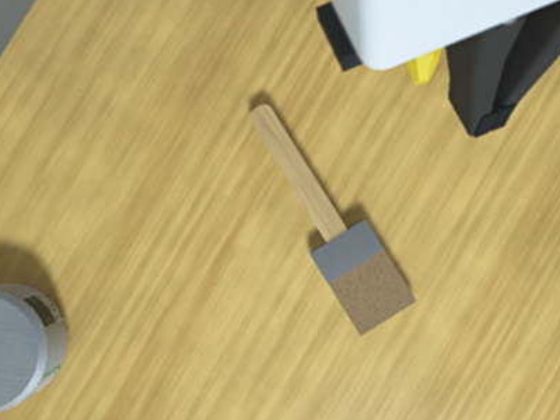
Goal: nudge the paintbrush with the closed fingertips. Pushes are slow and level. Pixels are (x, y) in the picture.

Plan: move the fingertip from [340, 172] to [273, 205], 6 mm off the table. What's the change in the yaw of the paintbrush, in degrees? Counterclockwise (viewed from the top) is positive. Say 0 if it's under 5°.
30

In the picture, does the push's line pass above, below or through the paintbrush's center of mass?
Above it

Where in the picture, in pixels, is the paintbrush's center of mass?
[336, 234]
